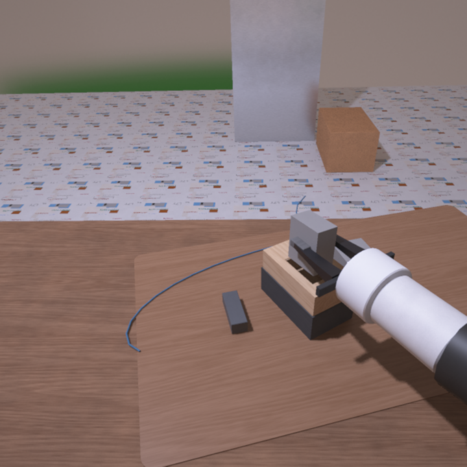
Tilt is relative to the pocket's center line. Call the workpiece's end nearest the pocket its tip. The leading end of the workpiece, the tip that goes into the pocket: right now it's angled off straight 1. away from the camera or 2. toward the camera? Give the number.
2
